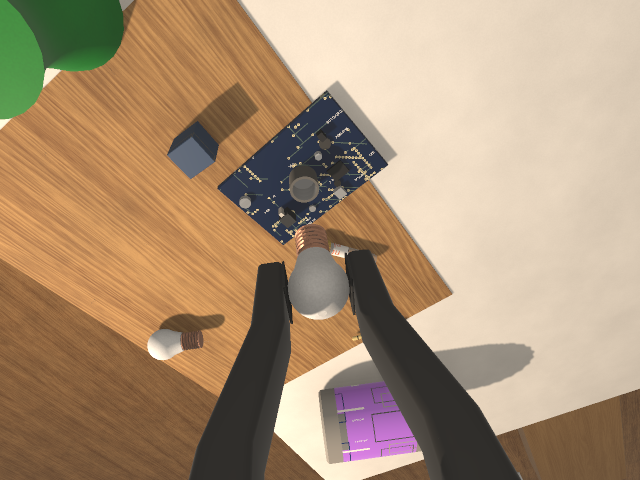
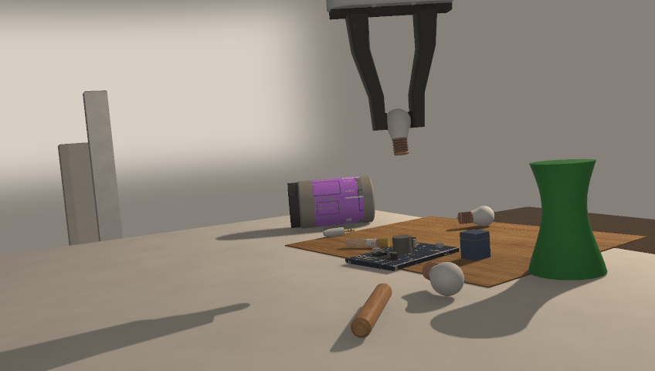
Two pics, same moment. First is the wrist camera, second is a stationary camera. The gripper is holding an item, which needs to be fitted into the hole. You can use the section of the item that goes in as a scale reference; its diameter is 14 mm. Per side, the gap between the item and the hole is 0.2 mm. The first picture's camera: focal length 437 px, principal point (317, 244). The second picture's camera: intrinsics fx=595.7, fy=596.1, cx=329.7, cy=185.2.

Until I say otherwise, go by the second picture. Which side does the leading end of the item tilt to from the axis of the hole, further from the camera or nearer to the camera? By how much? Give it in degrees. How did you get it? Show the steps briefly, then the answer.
If it were straight, the item would be seen about 88° from end-on
It's seen about 97° from end-on
Its tail end leans 97 - 88 = 9° further from the camera, so its leading end points nearer to the camera
Final answer: Nearer, 9°
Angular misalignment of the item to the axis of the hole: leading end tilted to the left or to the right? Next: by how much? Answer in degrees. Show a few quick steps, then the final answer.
Leading end at (401, 154)
30 mm back along its center line: (397, 121)
If it were straight, that would be at (399, 120)
The difference has a component of 1.6 px to the left
At about 1.14 px/mm, that's 1.6 / 1.14 = 1.4 mm
Its tail end leans asin(1.4 / 30) = 3° that way, so its leading end points to the right
Final answer: Right, 3°
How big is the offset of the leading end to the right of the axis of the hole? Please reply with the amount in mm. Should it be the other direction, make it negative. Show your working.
Leading end at (401, 154), hole at (401, 236)
Gap along the axis ≈ 77.2 mm
Pushed straight in, it lands at (407, 240)
Its miss has a component of 5.2 px to the right
Scale that way ≈ 1.1 px/mm
Offset = 5.2 / 1.1 = 4.7 mm
Final answer: 4.7
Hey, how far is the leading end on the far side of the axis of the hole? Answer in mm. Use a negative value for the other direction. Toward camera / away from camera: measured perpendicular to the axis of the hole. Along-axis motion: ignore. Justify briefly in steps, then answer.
The second picture: leading end at (401, 154), hole at (401, 236)
The first picture: leading end at (310, 234), hole at (304, 189)
Let g be the gap along the axis, d the offset away from the second picture's camera, and s the offset to the right in the second picture
s ≈ 4.8 mm
In the second picture it looks 72.4 mm out along the axis: 0.98 g + 0.18 d = 72.4
In the first picture it looks 19.2 mm out along the axis: 0.49 g + 0.85 d - 0.19 s = 19.2
Solving: g = 77.8 mm, d = -21.2 mm
Final answer: -21.2
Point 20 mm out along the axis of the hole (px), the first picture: (306, 207)
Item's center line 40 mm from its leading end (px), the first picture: (322, 311)
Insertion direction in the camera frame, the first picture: [-0.09, -0.59, 0.80]
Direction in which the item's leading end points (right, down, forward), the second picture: [0.10, 0.99, -0.09]
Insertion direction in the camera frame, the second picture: [0.08, 0.99, 0.08]
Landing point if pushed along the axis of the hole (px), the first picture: (299, 157)
